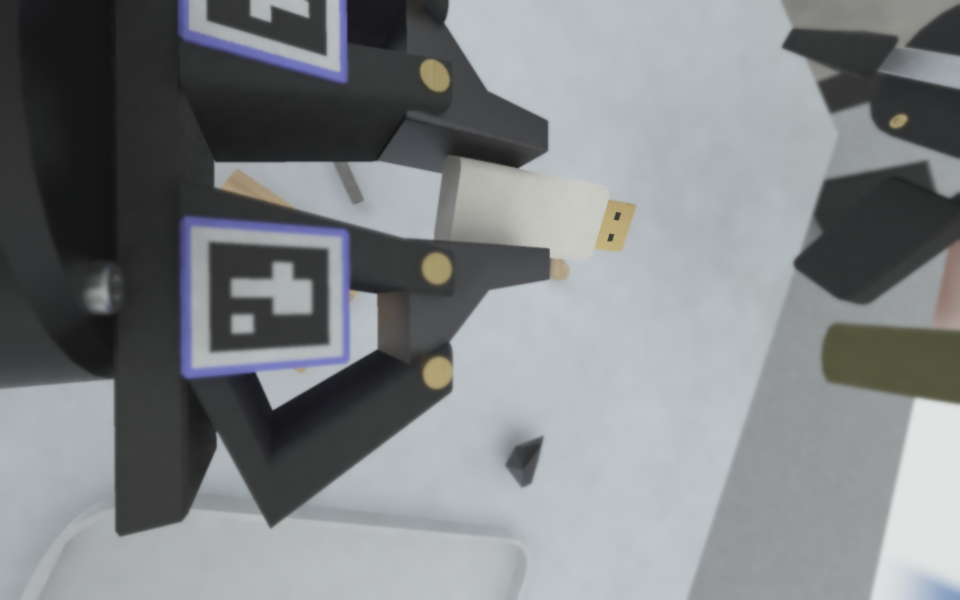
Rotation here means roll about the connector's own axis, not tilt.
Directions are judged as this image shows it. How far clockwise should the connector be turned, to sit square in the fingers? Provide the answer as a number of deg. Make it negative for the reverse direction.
-23.2

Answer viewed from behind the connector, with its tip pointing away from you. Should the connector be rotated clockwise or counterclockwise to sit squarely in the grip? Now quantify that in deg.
23.2 degrees counterclockwise

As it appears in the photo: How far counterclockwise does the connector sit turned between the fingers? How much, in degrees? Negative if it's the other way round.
-23.2

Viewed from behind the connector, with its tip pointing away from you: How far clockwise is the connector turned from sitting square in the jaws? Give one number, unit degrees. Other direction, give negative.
23.2
